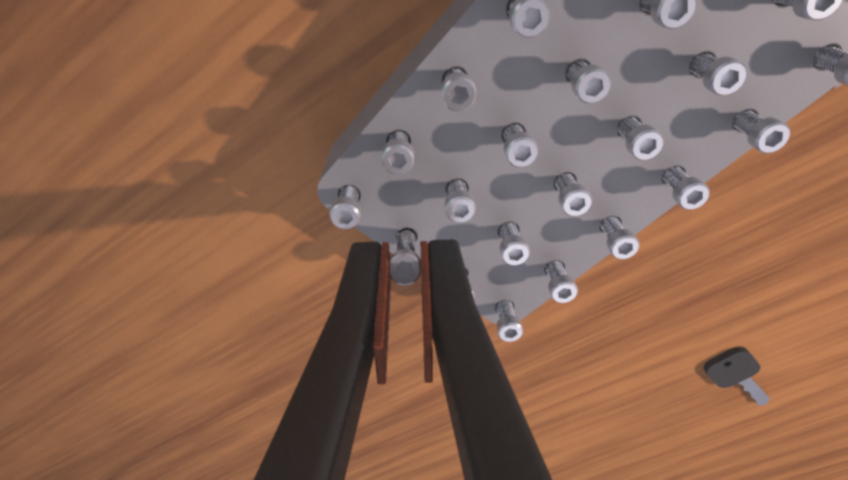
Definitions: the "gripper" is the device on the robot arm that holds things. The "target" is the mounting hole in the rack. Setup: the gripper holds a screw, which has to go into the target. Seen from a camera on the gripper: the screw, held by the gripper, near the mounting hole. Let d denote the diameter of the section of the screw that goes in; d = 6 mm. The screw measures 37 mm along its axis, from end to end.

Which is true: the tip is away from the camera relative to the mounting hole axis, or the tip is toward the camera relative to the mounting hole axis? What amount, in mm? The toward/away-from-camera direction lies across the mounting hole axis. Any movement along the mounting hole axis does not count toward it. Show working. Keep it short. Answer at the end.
Tip at (406, 238), mounting hole at (406, 236)
Gap along the axis ≈ 1.1 mm
Pushed straight in, it lands at (406, 236)
Its miss has a component of 0.2 px away from the camera
Scale that way ≈ 2.39 px/mm
Offset = 0.2 / 2.39 = 0.1 mm
=> 0.1 mm away

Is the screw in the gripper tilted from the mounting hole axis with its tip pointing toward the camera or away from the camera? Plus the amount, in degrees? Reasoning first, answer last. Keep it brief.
If it were straight, the screw would be seen about 34° from end-on
It's seen about 14° from end-on
Its tail end leans 34 - 14 = 20° toward the camera, so its tip points away from the camera
=> 20 degrees away
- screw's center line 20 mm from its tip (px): (405, 253)
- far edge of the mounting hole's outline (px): (406, 244)
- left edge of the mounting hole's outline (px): (397, 236)
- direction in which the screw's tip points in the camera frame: [-0.02, -0.24, 0.97]
